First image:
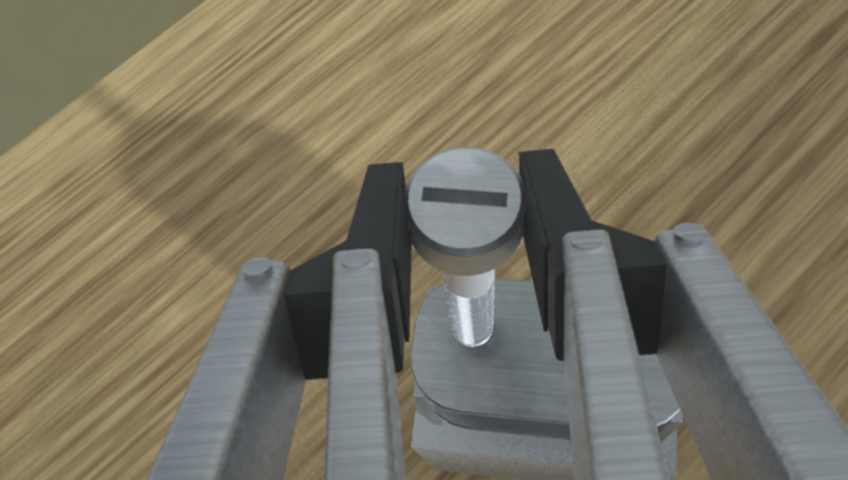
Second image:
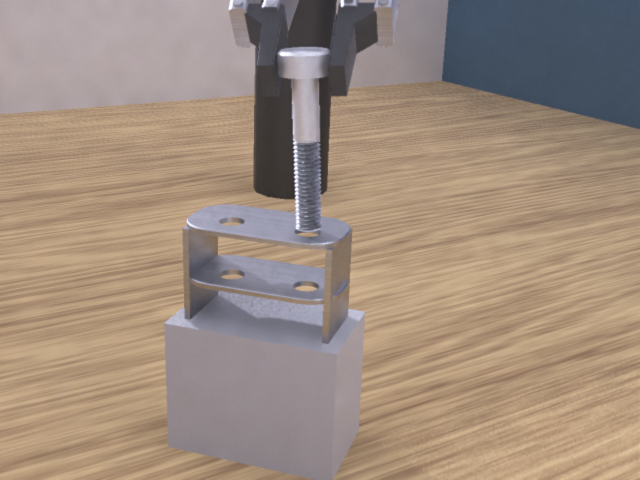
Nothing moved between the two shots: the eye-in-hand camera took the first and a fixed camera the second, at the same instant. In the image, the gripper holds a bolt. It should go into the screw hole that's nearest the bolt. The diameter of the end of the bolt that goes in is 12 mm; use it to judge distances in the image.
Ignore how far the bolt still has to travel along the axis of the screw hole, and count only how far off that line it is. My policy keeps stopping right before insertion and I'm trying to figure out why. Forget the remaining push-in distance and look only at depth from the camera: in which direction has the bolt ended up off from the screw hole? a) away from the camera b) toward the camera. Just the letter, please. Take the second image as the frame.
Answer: a
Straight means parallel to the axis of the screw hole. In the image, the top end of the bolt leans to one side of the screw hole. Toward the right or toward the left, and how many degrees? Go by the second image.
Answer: Toward the left, 3°
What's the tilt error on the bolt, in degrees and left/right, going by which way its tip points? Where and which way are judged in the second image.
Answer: 3° right
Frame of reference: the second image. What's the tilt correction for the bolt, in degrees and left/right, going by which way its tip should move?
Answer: 3° left
